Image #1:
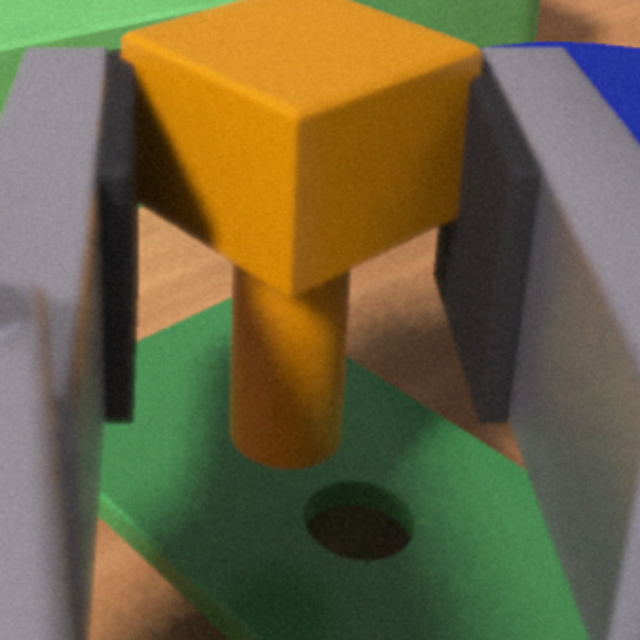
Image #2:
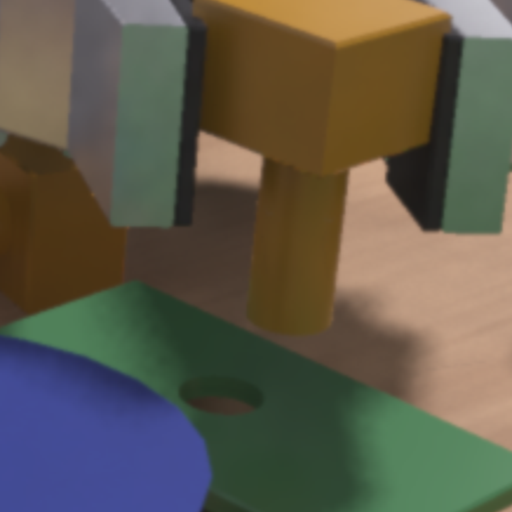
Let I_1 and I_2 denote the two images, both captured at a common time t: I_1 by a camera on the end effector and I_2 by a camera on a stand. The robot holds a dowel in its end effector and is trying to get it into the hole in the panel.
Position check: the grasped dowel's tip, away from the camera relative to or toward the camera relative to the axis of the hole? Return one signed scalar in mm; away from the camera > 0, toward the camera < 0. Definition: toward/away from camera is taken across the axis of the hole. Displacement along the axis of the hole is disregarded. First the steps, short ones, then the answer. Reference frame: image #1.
Image #1: lower end at (285, 431), hole at (358, 519)
Image #2: lower end at (288, 317), hole at (221, 394)
Let g be the gap along the axis, d the offset away from image #1's camera, and s the offset to the right in image #1
s ≈ -7.2 mm
In image #1 it looks 6.7 mm out along the axis: 0.75 g + 0.66 d + 0.02 s = 6.7
In image #2 it looks 10.0 mm out along the axis: 0.9 g - 0.44 d - 0.02 s = 10.0
Solving: g = 10.3 mm, d = -1.3 mm
Answer: -1.3
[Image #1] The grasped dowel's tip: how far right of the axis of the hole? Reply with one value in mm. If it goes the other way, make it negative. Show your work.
Lower end at (285, 431), hole at (358, 519)
Gap along the axis ≈ 10.3 mm
Pushed straight in, it lands at (282, 521)
Its miss has a component of 76.7 px left
Scale that way ≈ 10.66 px/mm
Offset = 76.7 / 10.66 = 7.2 mm
Answer: -7.2
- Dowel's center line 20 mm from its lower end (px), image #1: (292, 240)
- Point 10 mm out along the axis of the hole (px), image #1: (364, 432)
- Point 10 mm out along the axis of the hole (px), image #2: (228, 319)
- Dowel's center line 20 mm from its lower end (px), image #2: (306, 160)
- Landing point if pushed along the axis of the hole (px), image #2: (280, 394)
